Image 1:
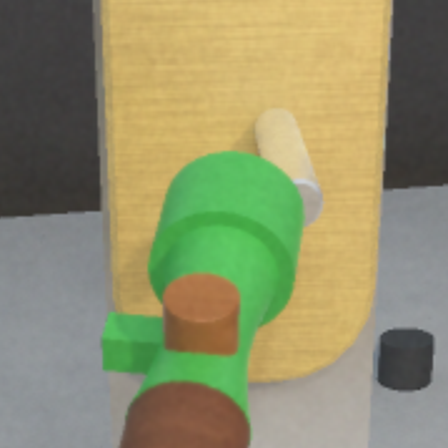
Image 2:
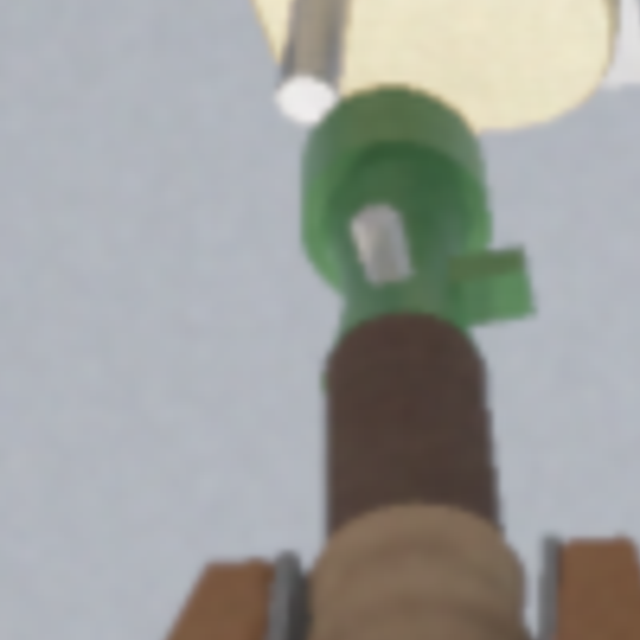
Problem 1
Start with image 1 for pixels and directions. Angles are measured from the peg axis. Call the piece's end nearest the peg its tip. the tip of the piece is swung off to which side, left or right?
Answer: right
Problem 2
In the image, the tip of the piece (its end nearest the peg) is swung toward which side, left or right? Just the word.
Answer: right
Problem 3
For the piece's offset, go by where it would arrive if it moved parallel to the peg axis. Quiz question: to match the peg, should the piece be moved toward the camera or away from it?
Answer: Away from it
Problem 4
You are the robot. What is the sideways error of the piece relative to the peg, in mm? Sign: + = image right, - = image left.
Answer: -6.3 mm
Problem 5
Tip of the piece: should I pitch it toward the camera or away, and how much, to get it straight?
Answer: Away, 14°
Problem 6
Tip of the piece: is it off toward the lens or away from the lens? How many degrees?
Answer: Toward the lens, 14°
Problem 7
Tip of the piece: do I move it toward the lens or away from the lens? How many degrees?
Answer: Away from the lens, 14°
